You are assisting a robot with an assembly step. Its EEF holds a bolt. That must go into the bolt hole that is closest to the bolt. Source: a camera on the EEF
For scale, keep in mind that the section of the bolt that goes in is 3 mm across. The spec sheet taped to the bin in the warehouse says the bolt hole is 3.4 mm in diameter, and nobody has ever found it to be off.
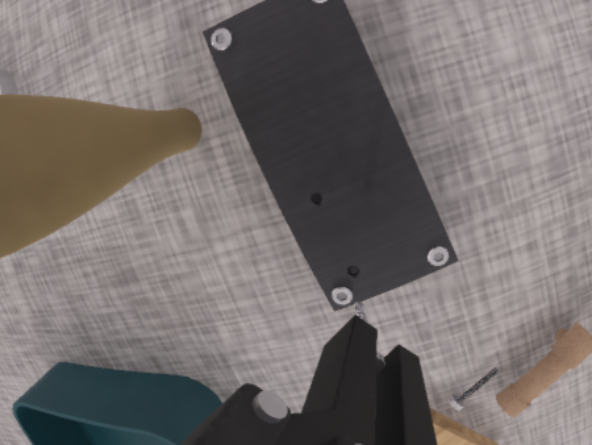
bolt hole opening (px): x=352, y=271
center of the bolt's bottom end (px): x=359, y=305
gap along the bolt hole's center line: 17.2 mm
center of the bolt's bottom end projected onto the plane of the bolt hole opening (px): x=359, y=279
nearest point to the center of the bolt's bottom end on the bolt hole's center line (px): x=351, y=297
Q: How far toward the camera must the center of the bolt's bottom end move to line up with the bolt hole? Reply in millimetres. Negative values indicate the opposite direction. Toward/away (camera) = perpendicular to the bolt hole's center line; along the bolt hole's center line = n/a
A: 2.5
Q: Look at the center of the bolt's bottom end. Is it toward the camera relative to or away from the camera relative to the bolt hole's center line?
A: away
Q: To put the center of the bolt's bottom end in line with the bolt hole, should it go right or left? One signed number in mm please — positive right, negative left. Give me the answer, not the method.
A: -2.3
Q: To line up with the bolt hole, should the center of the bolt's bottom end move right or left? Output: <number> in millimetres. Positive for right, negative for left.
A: -2.3
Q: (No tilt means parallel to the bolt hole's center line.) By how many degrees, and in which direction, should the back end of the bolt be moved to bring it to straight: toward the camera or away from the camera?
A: 8.0°, toward the camera
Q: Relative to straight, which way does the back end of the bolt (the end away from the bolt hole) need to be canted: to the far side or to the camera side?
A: Camera side
